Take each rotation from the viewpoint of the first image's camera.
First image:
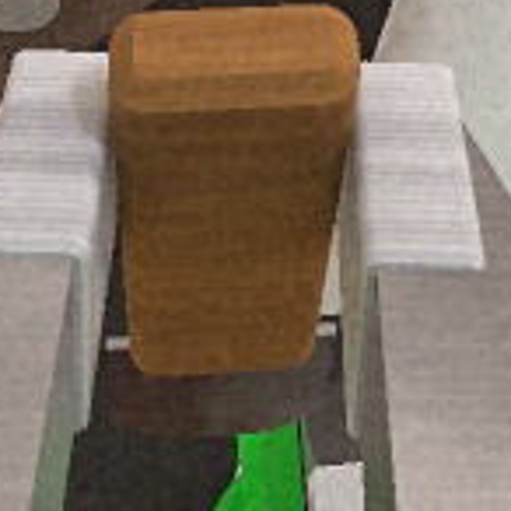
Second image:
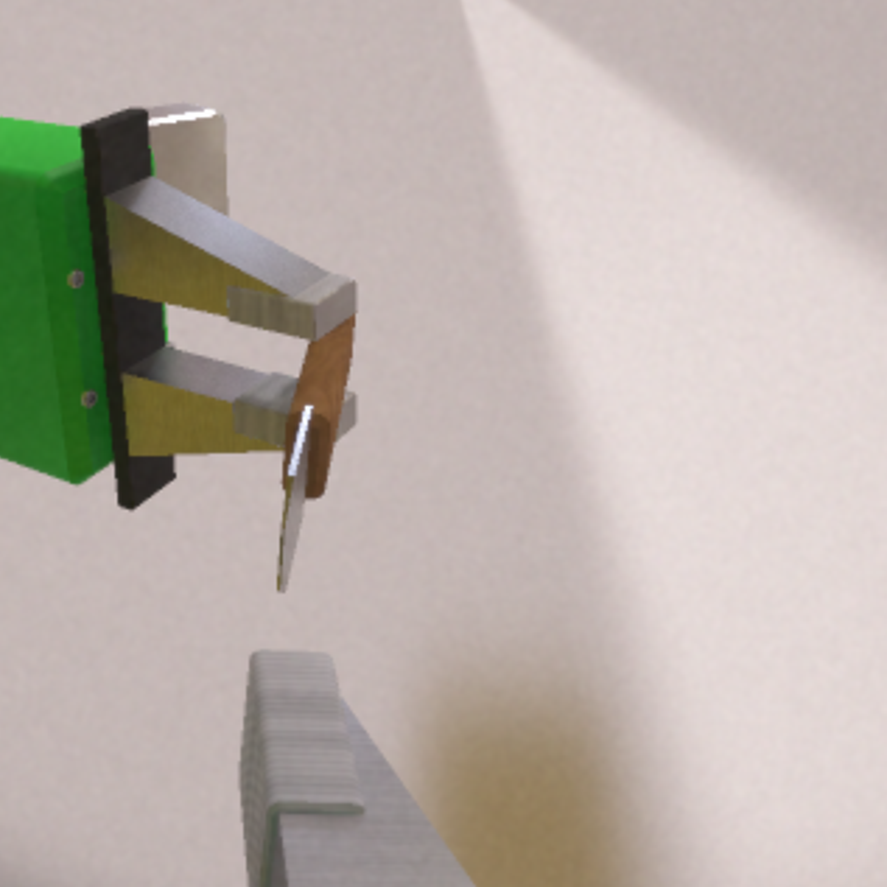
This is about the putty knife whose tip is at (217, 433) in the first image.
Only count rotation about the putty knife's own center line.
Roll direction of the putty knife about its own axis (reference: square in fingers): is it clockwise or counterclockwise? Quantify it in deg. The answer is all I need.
counterclockwise, 5 degrees
